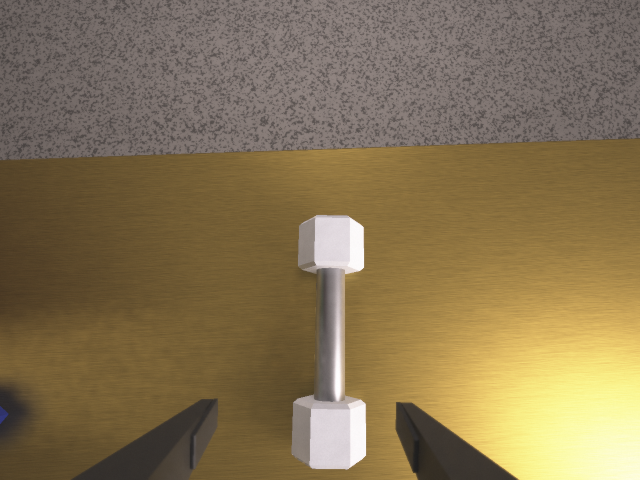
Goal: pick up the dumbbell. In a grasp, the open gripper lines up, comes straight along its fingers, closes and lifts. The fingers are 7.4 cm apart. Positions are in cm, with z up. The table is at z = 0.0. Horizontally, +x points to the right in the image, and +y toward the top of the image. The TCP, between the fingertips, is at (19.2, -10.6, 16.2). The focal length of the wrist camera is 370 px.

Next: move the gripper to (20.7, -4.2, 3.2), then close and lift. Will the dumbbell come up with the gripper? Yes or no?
No
